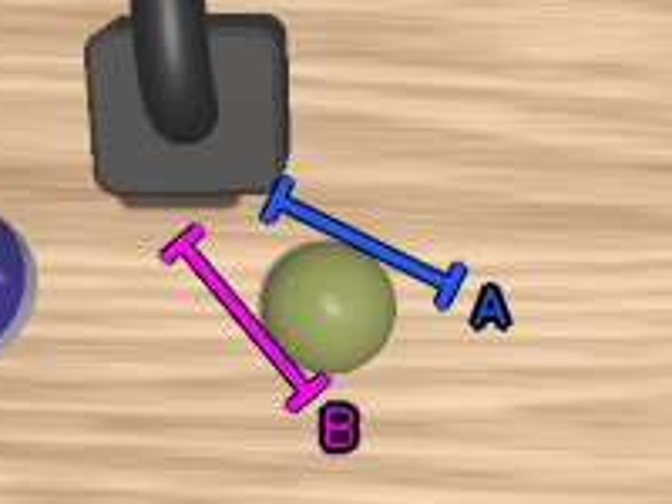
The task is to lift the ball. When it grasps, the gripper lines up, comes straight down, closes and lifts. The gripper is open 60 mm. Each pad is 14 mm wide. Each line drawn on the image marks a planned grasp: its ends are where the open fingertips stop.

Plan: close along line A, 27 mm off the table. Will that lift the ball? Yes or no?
No
